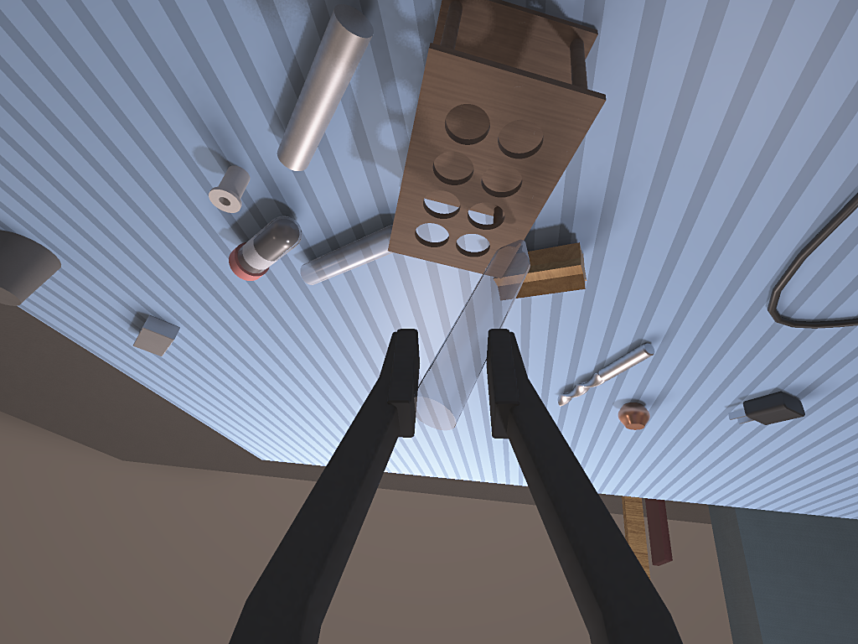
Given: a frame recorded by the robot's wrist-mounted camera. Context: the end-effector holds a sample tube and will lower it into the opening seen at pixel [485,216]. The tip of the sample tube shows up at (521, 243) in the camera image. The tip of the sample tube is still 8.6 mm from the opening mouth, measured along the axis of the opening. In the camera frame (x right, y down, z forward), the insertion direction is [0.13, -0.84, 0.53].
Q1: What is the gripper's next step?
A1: Tilt the sample tube's rear end 15.9° to the right and 12.5° away from the viewer, pivoting on its tip. Shift the sample tube 15.5 mm to the left and 6.3 mm toward the viewer. Then slide it straight in.
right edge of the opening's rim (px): (504, 217)
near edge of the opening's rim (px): (486, 202)
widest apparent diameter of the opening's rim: 37 px
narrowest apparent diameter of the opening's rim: 27 px
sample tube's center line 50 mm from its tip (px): (480, 321)
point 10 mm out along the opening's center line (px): (484, 234)
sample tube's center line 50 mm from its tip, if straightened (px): (517, 346)
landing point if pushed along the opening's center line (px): (521, 228)
